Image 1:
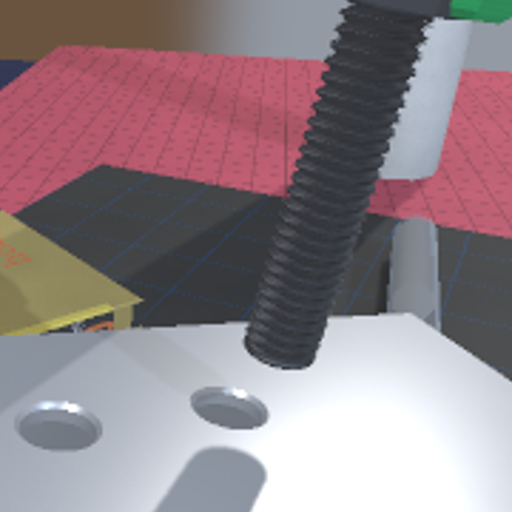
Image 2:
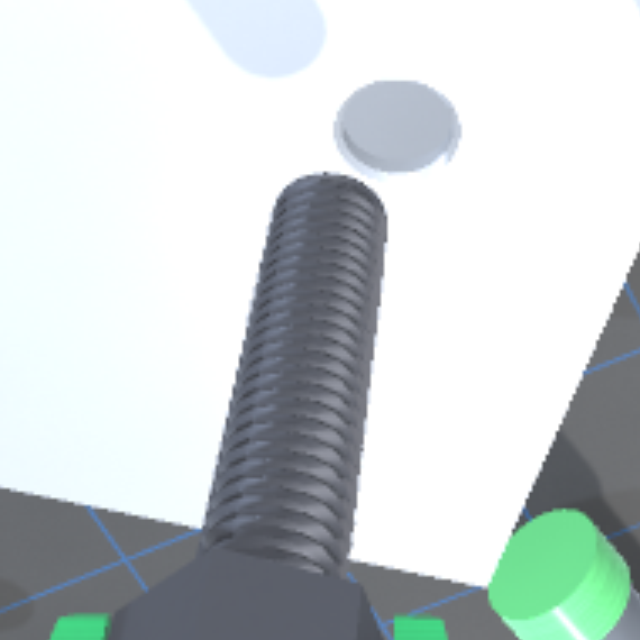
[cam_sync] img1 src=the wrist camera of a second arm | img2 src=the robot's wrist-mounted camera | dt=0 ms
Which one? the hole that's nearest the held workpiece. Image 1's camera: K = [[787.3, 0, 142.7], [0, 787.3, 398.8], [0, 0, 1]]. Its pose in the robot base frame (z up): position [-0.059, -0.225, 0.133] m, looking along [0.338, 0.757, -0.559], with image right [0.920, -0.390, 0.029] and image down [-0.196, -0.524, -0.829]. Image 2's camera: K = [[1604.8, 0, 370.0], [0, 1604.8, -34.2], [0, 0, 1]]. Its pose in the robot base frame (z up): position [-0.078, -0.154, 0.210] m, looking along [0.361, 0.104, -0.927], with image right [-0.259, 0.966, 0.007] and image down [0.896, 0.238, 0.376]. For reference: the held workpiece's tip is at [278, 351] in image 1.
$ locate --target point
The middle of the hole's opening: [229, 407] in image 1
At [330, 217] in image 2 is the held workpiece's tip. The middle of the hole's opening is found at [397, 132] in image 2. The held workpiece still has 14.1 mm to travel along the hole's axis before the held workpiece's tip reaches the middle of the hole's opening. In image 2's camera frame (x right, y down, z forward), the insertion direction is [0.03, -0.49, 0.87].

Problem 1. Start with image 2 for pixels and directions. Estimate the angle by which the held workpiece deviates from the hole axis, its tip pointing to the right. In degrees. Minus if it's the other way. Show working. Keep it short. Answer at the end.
Tip at [330, 217]
30 mm back along its center line: [293, 438]
If it were straight, that would be at [313, 439]
The difference has a component of 20.3 px to the left
At about 11.88 px/mm, that's 20.3 / 11.88 = 1.7 mm
Its tail end leans asin(1.7 / 30) = 3° that way, so its tip points to the right
Answer: +3
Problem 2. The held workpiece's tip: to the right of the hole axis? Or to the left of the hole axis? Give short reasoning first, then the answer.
Tip at [330, 217], hole at [397, 132]
Gap along the axis ≈ 14.1 mm
Pushed straight in, it lands at [337, 135]
Its miss has a component of 60.1 px to the left
Scale that way ≈ 9.26 px/mm
Offset = 60.1 / 9.26 = 6.5 mm
Answer: left
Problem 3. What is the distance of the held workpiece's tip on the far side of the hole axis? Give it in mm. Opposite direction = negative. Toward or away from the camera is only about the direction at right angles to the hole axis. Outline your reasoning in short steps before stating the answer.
Image 2: tip at [330, 217], hole at [397, 132]
Image 1: tip at [278, 351], hole at [229, 407]
Let g be the gap along the axis, d the offset away from image 2's camera, and s the offset to the right in image 2
s ≈ -6.5 mm
In image 2 it looks 8.6 mm out along the axis: 0.58 g + 0.82 d + 0.03 s = 8.6
In image 1 it looks 10.4 mm out along the axis: 0.87 g + 0.37 d + 0.33 s = 10.4
Solving: g = 14.1 mm, d = 0.8 mm
Answer: +0.8
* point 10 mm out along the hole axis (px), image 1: [241, 356]
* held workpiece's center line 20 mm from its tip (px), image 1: [316, 233]
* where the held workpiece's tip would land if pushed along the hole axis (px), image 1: [258, 425]
